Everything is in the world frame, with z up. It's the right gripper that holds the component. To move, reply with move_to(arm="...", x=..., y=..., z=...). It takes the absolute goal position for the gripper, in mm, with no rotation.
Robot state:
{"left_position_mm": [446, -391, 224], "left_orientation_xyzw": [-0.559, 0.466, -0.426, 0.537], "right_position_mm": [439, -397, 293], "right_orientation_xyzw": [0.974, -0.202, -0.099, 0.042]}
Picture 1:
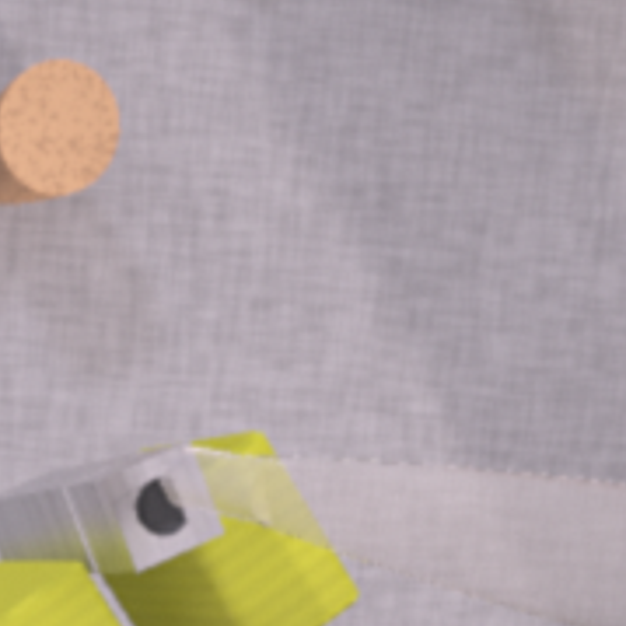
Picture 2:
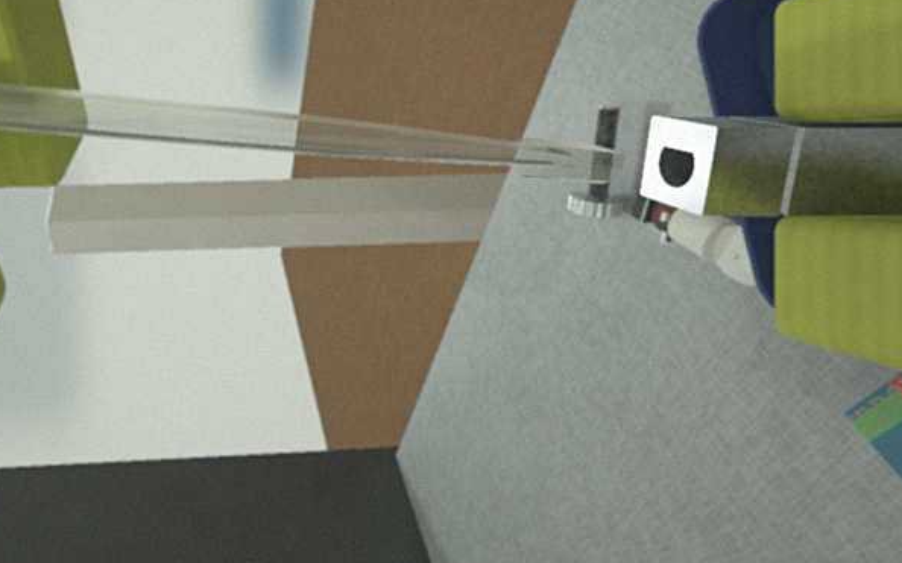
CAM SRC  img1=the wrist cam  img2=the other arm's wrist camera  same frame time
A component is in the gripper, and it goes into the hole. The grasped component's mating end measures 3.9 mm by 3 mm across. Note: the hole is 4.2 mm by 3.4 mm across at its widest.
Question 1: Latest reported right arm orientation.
[0.974, -0.202, -0.099, 0.042]
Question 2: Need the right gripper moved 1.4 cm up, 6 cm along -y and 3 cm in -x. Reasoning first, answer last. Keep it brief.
Now at [439, -397, 293]
Move by [-30, -60, 14]
x: 439 - 30 = 409
y: -397 - 60 = -457
z: 293 + 14 = 307
Answer: move_to(arm="right", x=409, y=-457, z=307)
